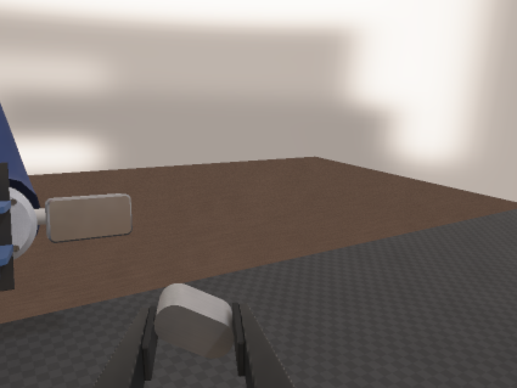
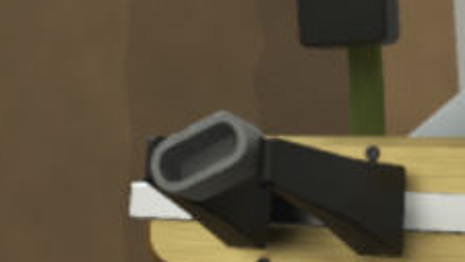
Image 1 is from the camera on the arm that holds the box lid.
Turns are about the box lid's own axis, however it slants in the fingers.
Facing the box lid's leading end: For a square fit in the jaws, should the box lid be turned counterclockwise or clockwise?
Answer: clockwise
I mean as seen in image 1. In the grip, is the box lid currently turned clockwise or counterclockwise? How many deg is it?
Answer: 26.3° clockwise
